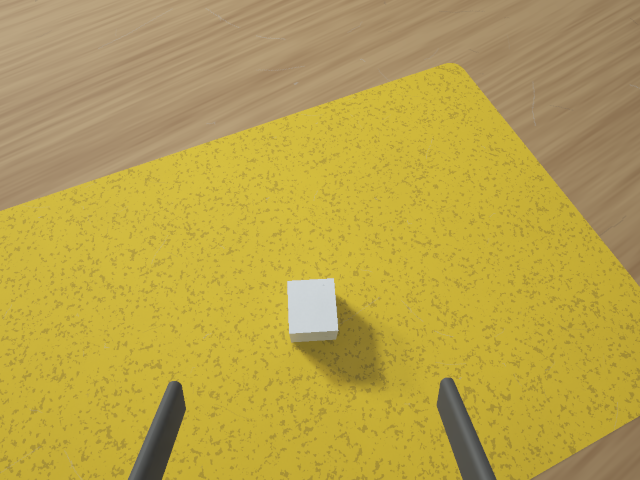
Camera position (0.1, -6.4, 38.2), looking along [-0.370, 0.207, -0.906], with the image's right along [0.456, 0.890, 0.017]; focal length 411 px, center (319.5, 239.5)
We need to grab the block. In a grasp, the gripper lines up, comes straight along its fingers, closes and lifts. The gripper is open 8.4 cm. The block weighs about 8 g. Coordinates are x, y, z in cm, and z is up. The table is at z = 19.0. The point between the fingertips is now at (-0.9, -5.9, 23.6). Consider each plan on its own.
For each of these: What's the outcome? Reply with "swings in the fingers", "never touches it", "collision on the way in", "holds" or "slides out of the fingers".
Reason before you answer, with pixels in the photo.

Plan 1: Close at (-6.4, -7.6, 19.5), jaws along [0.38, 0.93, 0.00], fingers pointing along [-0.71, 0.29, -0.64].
Open fingertips: (133, 314) and (316, 300)
Their height above the table: 0.5 cm
Way in: a finger hits the block at (327, 331).
Answer: collision on the way in

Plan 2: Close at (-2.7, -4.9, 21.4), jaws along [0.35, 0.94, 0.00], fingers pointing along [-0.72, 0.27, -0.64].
Open fingertips: (209, 355) and (416, 330)
Their height above the table: 2.4 cm
Way in: clear.
Between the pads: nothing. They close 0.7 cm short of it.
Answer: never touches it
